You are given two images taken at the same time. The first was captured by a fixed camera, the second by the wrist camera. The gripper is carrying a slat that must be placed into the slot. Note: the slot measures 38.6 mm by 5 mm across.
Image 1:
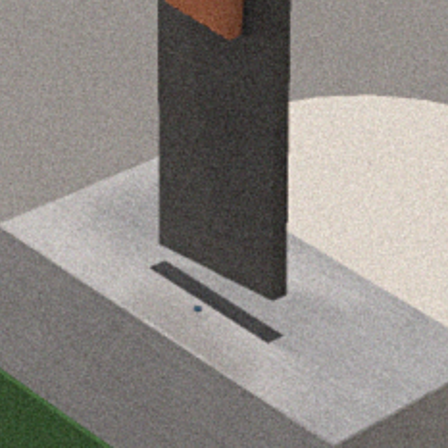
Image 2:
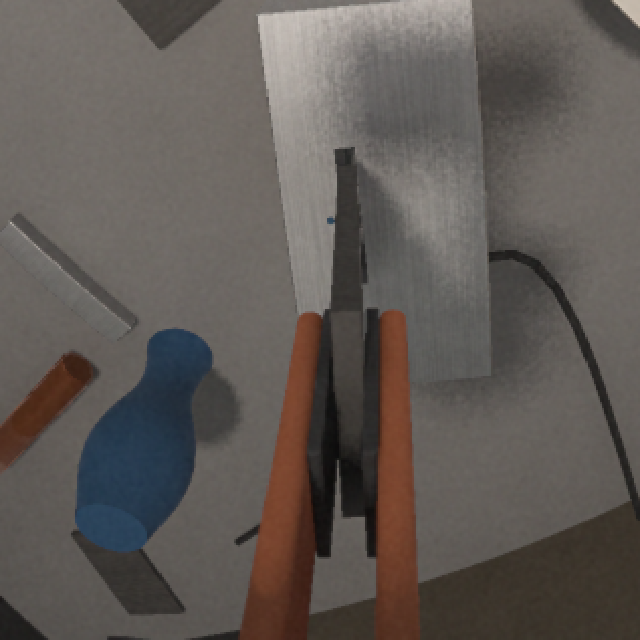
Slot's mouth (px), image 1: (215, 301)
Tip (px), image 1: (221, 269)
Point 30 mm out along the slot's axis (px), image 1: (223, 184)
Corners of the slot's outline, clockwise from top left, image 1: (148, 267), (165, 259), (284, 335), (267, 344)
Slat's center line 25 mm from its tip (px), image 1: (222, 165)
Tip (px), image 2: (351, 239)
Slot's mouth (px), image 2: (352, 218)
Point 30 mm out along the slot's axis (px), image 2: (348, 278)
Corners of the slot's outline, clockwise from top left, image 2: (334, 149), (354, 147), (368, 283), (349, 284)
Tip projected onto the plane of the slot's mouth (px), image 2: (352, 223)
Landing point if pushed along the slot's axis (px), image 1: (219, 303)

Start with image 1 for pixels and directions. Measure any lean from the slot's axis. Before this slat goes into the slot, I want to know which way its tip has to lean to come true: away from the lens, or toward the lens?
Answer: Away from the lens

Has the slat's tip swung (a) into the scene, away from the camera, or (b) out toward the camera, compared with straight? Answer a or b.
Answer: b

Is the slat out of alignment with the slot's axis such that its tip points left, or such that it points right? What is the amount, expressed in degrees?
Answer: 3° right

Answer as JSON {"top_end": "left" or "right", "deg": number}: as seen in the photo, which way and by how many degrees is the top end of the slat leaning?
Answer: {"top_end": "left", "deg": 3}

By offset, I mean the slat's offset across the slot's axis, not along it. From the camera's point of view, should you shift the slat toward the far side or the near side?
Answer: The far side

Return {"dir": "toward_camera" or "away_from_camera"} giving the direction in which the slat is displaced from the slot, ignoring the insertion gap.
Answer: {"dir": "toward_camera"}

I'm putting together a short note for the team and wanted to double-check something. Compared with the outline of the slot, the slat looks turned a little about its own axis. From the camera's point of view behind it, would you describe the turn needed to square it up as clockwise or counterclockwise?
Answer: Counterclockwise

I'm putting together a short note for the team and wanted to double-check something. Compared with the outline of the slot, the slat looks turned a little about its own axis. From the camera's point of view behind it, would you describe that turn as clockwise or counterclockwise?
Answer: Clockwise
